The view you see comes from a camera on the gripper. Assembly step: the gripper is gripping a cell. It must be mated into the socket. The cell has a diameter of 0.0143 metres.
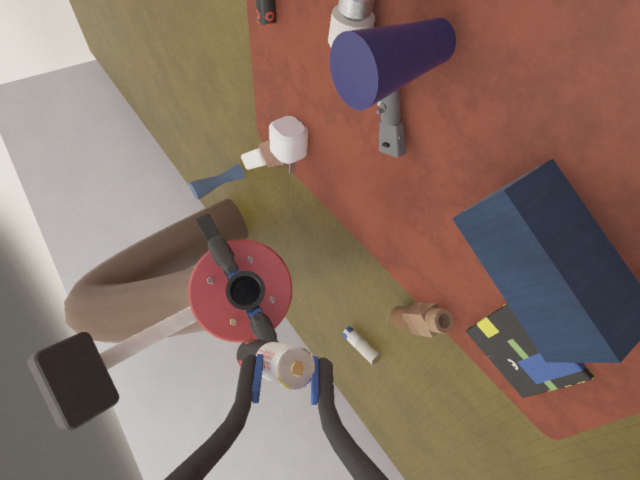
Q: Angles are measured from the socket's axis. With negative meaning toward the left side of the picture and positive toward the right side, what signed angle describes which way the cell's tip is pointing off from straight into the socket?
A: -17°
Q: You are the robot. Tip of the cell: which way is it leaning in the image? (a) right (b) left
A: b
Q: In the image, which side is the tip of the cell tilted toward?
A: Left
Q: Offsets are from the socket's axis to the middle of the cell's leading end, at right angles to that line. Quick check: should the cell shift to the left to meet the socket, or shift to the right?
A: It should shift to the left.
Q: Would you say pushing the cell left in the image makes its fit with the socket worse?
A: No
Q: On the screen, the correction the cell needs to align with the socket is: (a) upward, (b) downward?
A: (a) upward
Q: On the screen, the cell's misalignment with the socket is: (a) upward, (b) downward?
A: (b) downward
